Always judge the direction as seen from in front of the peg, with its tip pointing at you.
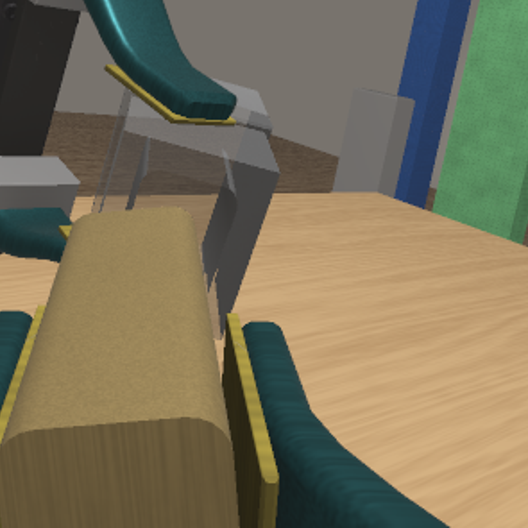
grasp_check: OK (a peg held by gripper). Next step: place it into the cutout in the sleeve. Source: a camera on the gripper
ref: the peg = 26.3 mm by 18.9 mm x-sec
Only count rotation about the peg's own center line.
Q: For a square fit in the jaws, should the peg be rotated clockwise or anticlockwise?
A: Anticlockwise
